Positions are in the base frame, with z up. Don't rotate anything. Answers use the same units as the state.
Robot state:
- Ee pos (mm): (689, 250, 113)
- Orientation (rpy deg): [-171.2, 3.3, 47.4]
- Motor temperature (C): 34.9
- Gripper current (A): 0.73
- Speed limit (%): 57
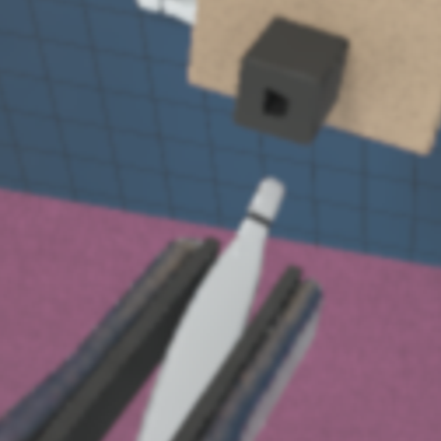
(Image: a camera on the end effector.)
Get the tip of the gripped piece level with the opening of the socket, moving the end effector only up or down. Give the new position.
(689, 250, 102)

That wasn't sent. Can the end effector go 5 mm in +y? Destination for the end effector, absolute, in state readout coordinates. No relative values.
(689, 255, 113)
